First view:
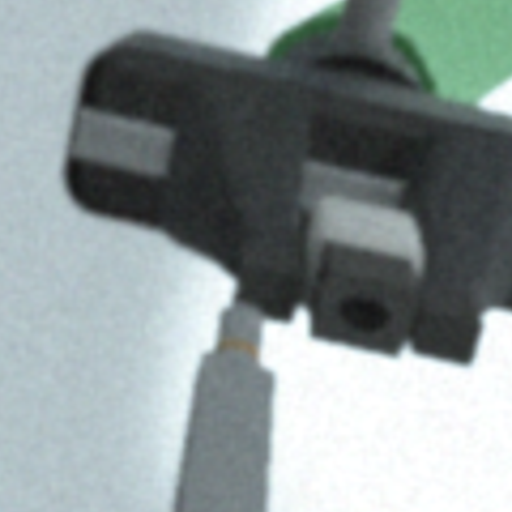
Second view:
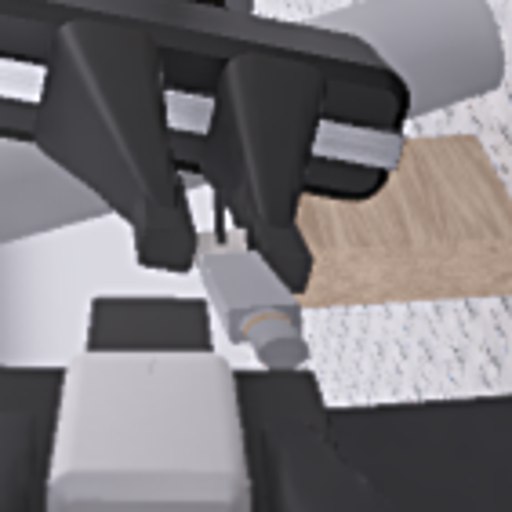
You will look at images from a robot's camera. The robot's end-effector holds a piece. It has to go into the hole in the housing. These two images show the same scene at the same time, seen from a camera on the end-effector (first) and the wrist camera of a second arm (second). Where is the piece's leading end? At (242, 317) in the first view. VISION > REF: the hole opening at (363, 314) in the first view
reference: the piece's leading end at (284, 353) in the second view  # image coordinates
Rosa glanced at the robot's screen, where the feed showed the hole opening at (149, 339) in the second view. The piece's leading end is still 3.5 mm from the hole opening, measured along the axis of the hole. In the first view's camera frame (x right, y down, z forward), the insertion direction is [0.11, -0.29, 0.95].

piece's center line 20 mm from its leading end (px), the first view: (233, 396)
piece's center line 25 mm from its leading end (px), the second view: (254, 307)
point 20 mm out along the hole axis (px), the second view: (149, 272)
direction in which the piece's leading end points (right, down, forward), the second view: [0.03, 0.03, -1.00]
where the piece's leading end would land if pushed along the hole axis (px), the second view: (287, 367)
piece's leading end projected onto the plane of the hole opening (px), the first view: (243, 309)
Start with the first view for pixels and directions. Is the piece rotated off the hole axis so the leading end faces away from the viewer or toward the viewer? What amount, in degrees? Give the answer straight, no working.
11 degrees toward
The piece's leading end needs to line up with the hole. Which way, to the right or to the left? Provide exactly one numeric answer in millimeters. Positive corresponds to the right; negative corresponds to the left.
15.7
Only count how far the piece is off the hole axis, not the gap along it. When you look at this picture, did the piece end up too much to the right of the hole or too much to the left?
left
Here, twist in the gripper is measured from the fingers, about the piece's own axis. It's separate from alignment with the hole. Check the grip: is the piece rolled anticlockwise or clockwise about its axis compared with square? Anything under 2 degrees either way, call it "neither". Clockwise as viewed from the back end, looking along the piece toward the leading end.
clockwise
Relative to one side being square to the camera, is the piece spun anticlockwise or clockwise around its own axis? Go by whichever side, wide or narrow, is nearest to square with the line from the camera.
clockwise
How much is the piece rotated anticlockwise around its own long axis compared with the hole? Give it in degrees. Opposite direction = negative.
-4
